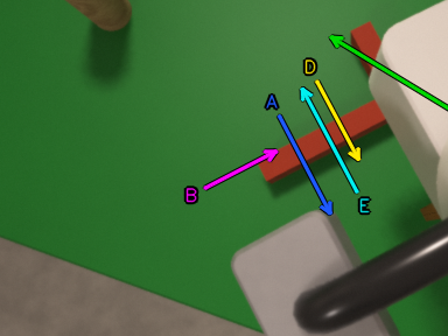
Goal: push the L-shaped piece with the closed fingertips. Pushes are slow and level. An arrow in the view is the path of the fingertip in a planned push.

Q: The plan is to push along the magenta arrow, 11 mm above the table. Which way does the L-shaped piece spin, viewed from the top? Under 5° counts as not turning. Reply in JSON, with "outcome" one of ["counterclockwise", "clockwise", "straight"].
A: {"outcome": "straight"}
